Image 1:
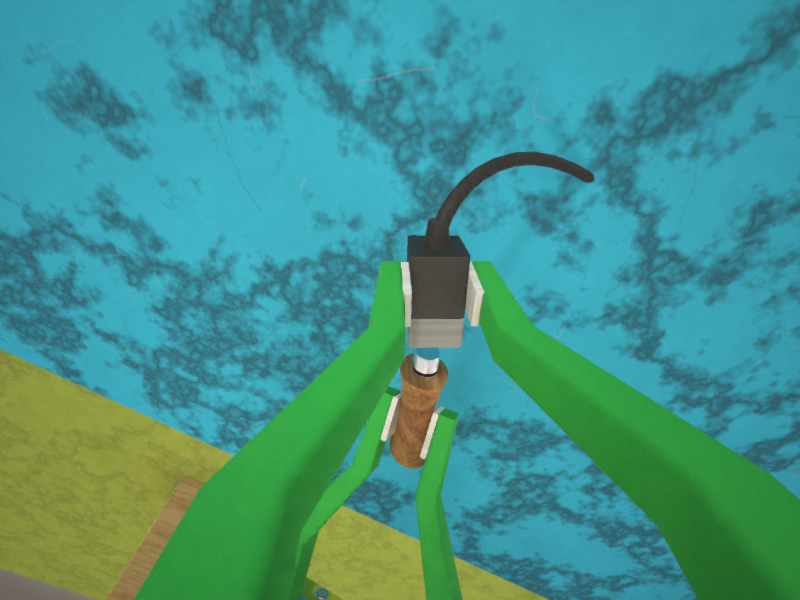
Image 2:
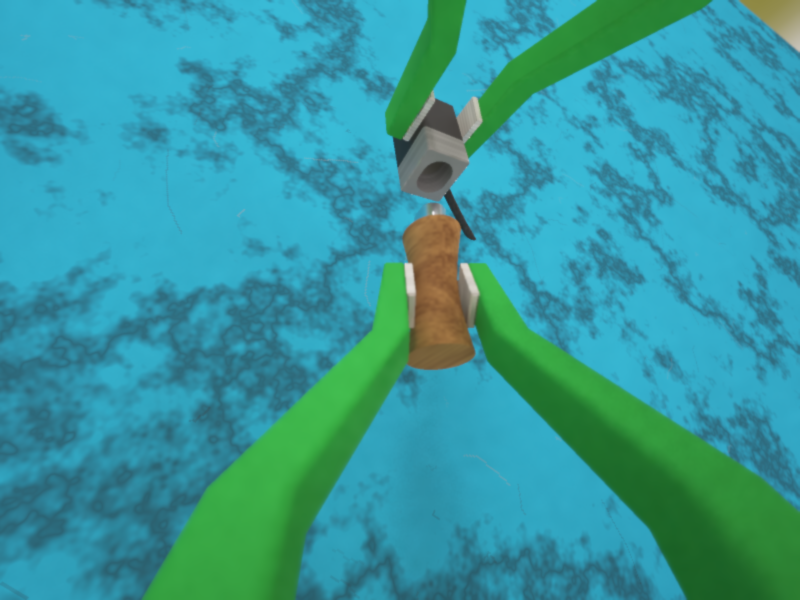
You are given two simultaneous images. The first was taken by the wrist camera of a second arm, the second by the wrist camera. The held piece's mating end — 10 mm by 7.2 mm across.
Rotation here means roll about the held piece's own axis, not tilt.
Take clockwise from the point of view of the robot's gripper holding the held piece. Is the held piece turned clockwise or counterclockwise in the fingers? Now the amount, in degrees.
clockwise, 26 deg

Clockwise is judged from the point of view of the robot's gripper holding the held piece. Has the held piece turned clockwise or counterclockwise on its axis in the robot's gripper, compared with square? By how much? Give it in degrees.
clockwise, 26 deg

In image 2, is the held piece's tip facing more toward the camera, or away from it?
away

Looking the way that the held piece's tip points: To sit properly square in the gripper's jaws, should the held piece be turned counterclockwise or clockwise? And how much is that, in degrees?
counterclockwise, 26 deg
